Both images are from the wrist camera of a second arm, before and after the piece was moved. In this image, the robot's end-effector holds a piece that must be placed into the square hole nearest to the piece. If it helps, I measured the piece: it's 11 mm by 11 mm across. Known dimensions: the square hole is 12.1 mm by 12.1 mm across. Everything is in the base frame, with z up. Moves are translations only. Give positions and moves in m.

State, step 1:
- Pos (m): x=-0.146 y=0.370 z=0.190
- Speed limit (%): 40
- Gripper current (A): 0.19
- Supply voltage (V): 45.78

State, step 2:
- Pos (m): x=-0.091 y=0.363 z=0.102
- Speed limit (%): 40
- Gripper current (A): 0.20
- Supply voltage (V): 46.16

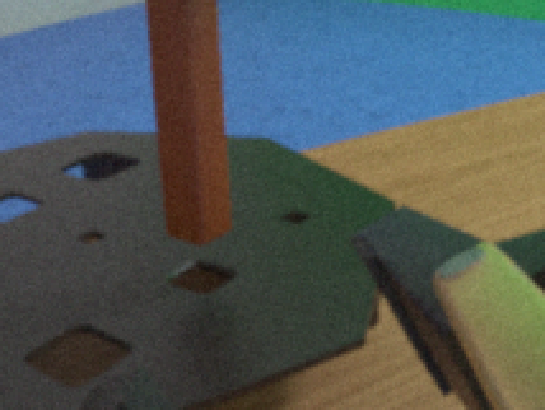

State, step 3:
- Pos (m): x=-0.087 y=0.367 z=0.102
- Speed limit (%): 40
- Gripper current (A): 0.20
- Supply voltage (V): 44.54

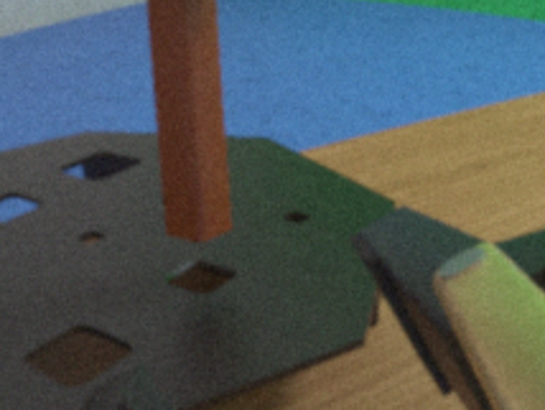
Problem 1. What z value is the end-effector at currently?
0.102
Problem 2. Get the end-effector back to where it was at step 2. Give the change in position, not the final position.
x=-0.004 y=-0.004 z=0.000
